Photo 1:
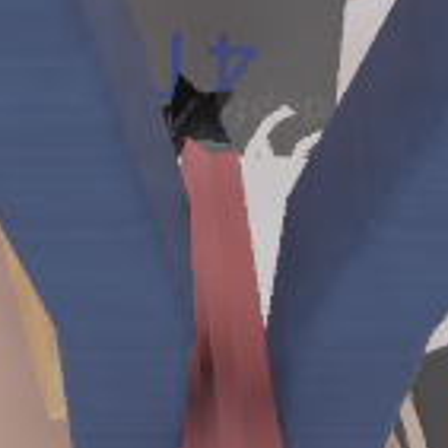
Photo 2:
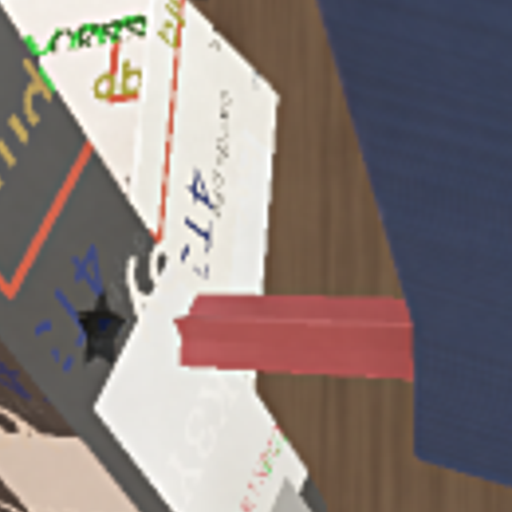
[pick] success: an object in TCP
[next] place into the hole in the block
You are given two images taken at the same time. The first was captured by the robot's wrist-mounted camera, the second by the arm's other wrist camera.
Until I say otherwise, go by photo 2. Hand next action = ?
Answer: It's lined up and straight, so guide it straight in.
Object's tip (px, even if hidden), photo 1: (199, 173)
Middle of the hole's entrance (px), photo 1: (192, 118)
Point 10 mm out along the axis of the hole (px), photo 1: (198, 169)
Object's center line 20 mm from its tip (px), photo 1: (212, 289)
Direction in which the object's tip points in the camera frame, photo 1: [0.00, -0.65, 0.76]
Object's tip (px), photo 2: (190, 334)
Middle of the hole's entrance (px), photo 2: (102, 331)
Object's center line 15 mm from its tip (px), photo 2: (320, 339)
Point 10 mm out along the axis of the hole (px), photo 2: (183, 334)
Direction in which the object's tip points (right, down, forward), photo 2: [-0.88, -0.09, 0.47]
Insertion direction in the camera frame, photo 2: [-0.88, -0.09, 0.47]
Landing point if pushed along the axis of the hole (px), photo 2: (102, 330)
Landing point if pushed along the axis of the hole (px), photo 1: (193, 117)
